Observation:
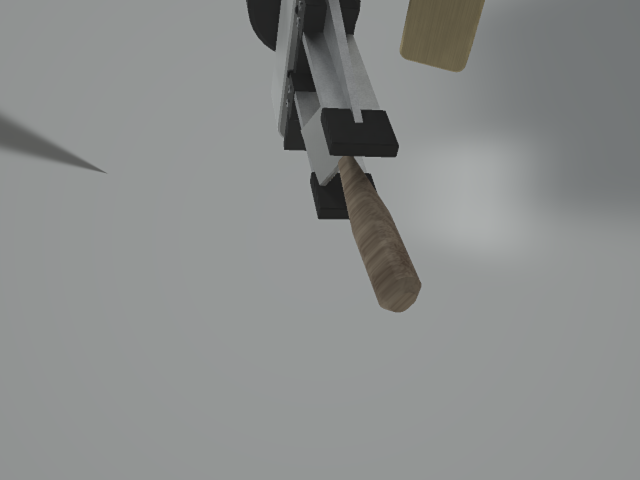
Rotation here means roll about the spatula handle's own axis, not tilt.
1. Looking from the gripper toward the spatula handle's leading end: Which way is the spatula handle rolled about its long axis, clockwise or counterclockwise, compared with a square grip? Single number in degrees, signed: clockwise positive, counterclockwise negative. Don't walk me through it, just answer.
-30
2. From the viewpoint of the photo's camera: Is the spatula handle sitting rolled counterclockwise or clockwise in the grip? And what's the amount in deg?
clockwise, 30°
